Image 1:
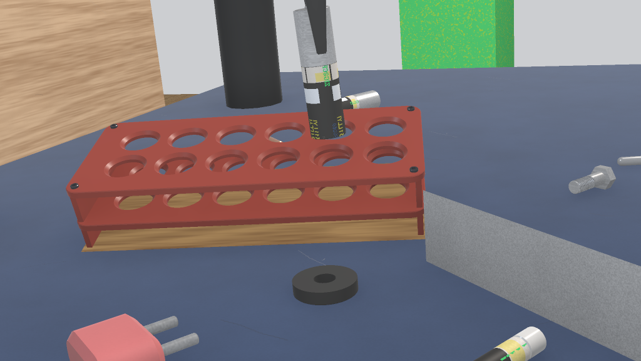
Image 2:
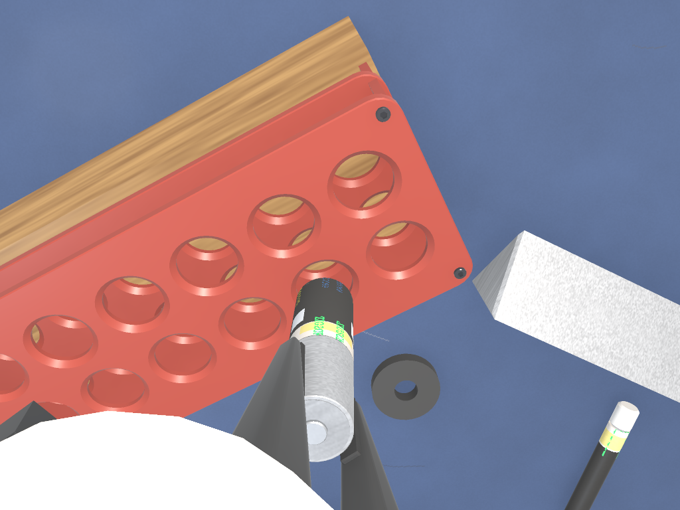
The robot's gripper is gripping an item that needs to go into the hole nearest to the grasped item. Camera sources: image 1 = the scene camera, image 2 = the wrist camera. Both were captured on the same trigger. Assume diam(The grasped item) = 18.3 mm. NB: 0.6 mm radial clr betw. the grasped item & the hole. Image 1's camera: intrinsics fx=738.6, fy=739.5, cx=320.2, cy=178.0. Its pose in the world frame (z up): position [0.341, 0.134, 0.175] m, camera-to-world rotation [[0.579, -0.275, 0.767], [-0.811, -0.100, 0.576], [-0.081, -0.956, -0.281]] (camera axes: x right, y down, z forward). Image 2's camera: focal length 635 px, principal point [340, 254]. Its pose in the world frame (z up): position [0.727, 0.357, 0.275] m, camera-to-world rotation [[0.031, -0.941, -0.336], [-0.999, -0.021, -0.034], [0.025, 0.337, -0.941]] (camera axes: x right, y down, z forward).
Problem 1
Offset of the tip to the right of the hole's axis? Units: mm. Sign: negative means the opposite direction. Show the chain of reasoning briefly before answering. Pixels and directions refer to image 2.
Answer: Tip at [324, 303], hole at [325, 288]
Gap along the axis ≈ 10.5 mm
Pushed straight in, it lands at [320, 283]
Its miss has a component of 3.7 px to the left
Scale that way ≈ 2.98 px/mm
Offset = 3.7 / 2.98 = 1.2 mm
So: -1.2
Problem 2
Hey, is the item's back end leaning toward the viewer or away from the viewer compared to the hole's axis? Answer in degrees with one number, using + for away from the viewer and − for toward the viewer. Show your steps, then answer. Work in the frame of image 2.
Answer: If it were straight, the item would be seen about 39° from end-on
It's seen about 26° from end-on
Its back end leans 39 - 26 = 13° toward the viewer, so its tip points away from the viewer
So: -13
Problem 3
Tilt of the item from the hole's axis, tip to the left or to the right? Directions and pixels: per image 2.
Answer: right
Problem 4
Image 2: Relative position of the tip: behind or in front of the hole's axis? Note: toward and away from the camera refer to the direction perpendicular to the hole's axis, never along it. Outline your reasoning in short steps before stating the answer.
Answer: Image 2: tip at [324, 303], hole at [325, 288]
Image 1: tip at [328, 135], hole at [331, 155]
Let g be the gap along the axis, d the offset away from image 2's camera, and s the offset to the right in image 2
s ≈ -1.2 mm
In image 2 it looks 4.6 mm out along the axis: 0.61 g + 0.8 d = 4.6
In image 1 it looks 10.4 mm out along the axis: 0.86 g - 0.46 d - 0.21 s = 10.4
Solving: g = 10.6 mm, d = -2.3 mm
So: in front
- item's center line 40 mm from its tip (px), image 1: [318, 58]
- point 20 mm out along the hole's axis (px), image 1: [327, 121]
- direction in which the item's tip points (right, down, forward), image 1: [0.14, 0.95, 0.29]
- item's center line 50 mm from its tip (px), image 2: [316, 392]
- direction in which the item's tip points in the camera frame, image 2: [0.02, -0.37, 0.93]
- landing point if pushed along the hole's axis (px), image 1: [330, 152]
